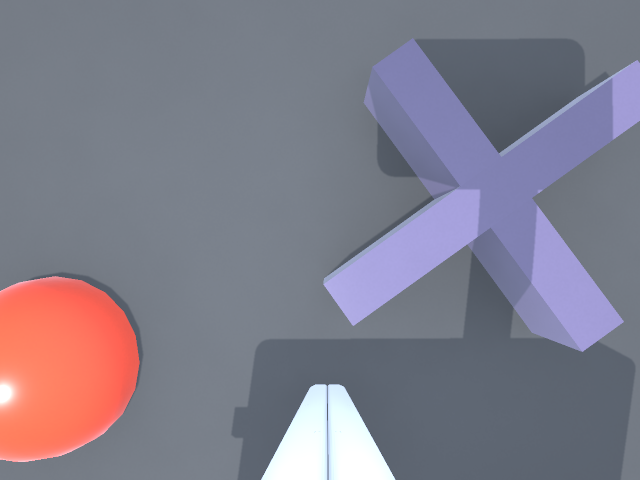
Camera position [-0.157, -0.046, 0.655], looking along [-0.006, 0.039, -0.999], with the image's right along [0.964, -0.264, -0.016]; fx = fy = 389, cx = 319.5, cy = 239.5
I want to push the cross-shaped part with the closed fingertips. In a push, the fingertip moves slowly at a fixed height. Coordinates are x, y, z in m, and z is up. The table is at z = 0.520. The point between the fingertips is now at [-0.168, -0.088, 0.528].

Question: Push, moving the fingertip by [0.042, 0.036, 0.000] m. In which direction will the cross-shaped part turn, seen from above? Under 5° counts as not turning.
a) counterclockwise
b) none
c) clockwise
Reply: c

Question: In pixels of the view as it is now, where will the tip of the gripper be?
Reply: [421, 245]
